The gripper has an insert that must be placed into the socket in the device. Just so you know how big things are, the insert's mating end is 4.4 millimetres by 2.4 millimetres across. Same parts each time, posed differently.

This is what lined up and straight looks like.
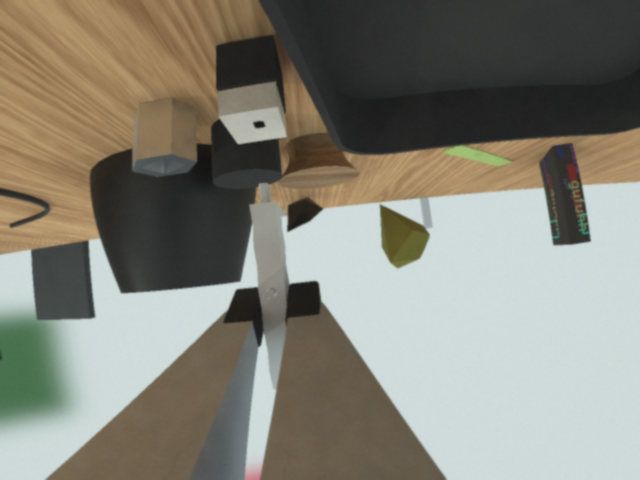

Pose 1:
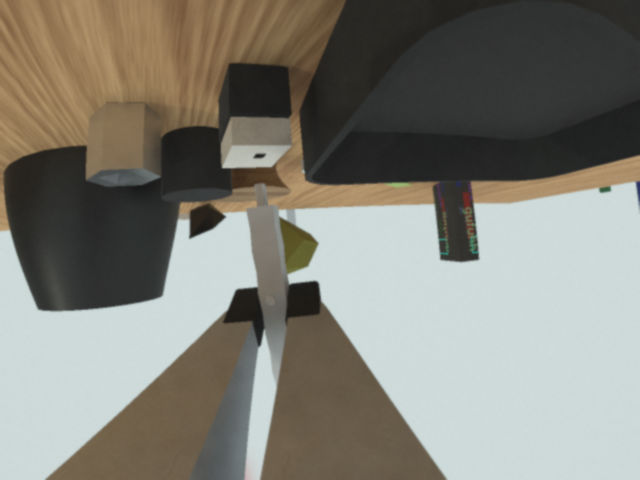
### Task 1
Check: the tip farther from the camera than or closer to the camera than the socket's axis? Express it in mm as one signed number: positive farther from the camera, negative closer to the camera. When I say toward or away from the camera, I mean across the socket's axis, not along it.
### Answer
-5.9

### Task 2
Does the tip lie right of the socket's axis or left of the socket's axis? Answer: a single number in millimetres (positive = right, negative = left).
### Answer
-0.5

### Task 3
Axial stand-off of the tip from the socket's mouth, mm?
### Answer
9.6 mm

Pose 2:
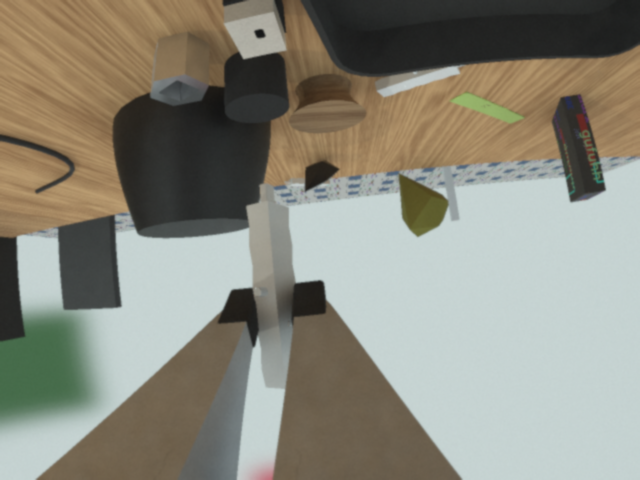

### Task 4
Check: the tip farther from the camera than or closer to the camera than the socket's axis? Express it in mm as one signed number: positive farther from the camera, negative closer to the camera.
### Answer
0.2

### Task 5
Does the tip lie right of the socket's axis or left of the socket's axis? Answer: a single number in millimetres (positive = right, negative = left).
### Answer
-1.3

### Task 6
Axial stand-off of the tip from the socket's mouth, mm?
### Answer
53.3 mm
